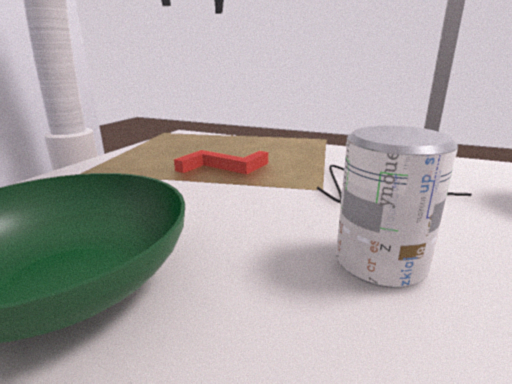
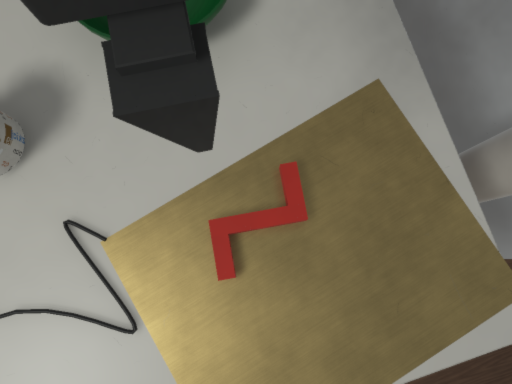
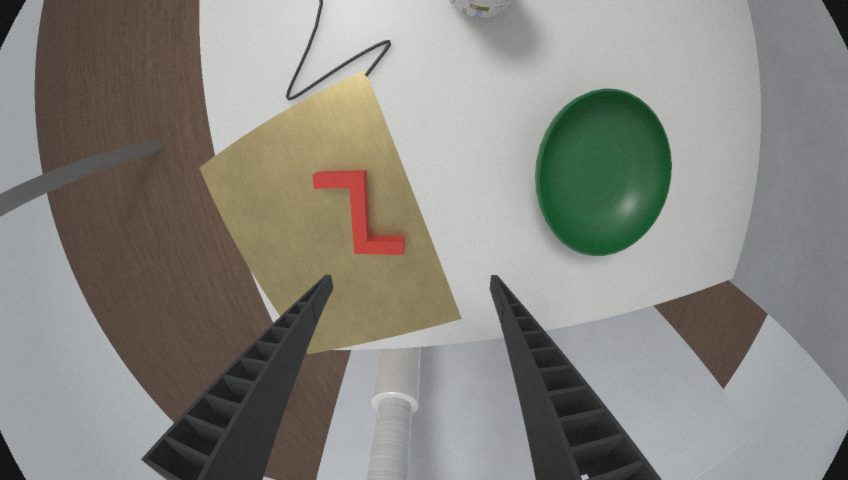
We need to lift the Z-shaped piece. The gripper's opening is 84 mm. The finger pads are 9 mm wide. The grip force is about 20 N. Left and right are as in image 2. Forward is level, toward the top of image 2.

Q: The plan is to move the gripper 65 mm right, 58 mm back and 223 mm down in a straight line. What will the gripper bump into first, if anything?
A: The table
